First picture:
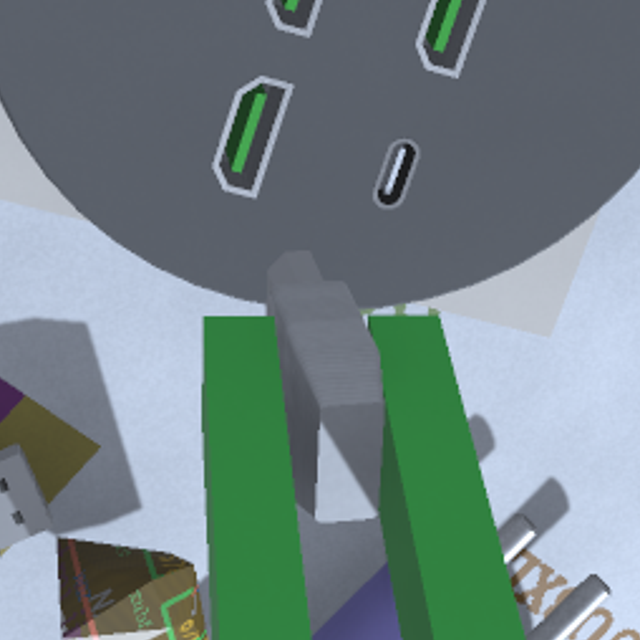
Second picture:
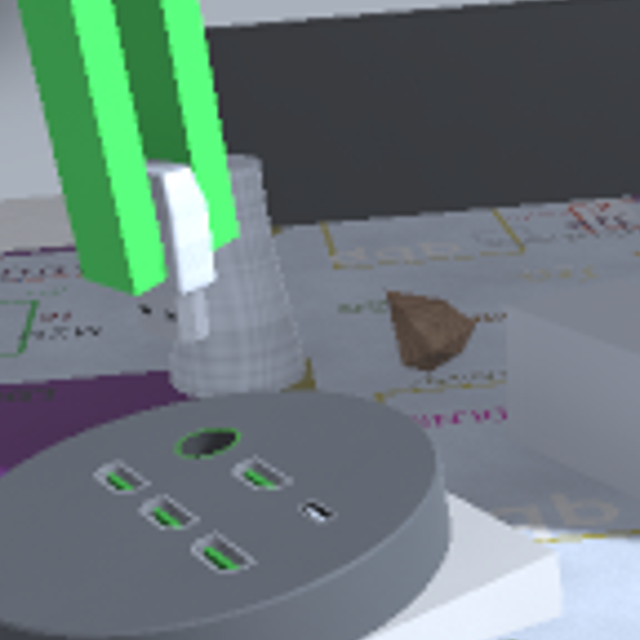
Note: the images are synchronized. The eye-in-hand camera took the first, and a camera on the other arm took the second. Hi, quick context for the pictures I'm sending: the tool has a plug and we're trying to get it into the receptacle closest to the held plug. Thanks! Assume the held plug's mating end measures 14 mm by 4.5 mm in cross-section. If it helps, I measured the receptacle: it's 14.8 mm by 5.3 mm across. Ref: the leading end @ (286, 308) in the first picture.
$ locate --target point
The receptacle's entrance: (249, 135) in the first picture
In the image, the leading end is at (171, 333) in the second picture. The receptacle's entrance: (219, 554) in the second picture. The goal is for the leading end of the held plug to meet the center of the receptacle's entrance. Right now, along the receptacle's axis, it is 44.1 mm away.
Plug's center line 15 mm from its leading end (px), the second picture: (160, 246)
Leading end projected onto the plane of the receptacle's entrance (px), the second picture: (227, 560)
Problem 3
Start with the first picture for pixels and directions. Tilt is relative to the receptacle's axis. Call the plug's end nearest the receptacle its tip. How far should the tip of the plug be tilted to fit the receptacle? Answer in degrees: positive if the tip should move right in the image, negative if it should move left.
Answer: +3°
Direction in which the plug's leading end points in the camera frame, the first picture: [-0.15, -0.36, 0.92]
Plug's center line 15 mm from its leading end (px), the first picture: (317, 385)
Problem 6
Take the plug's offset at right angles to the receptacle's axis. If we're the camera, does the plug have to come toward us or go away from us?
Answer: toward us
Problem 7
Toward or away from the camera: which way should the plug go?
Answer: Toward the camera
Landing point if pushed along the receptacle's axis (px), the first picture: (240, 158)
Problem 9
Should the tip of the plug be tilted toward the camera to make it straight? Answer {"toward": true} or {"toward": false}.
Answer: {"toward": false}
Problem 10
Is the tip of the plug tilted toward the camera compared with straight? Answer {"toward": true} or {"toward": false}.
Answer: {"toward": true}
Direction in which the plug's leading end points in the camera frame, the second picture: [0.09, 0.86, 0.50]
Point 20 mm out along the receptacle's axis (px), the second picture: (195, 455)
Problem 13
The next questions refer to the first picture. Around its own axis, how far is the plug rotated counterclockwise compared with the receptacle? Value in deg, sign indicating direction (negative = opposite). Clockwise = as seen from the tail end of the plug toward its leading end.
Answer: 17
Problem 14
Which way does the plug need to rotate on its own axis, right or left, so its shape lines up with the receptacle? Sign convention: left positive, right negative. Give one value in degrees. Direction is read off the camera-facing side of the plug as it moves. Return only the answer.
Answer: -17
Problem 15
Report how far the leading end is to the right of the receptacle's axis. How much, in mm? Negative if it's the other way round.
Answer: -2
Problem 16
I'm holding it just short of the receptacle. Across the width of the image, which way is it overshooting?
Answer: To the left.
